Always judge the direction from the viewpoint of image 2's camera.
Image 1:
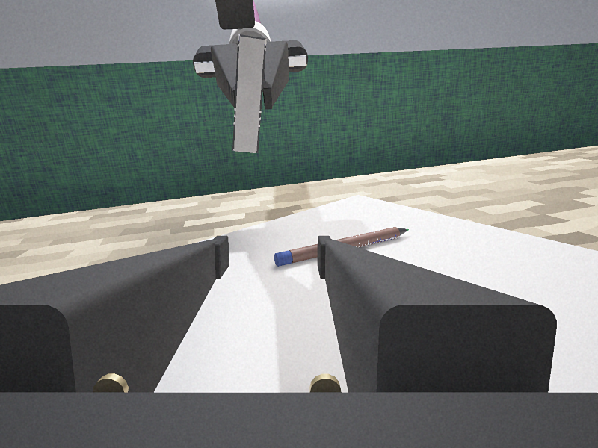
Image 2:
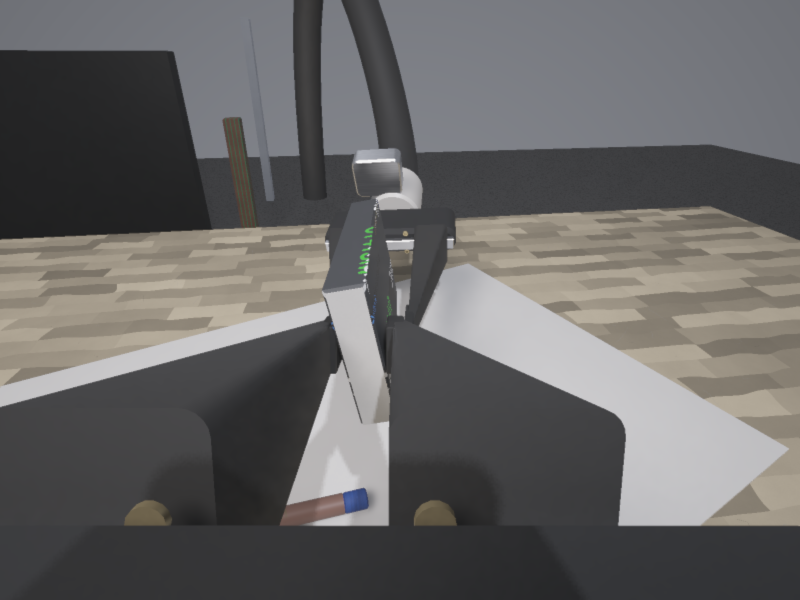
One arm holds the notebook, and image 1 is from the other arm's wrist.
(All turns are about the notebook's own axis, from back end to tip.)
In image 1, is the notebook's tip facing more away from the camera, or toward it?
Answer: toward
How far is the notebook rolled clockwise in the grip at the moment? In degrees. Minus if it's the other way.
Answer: -11
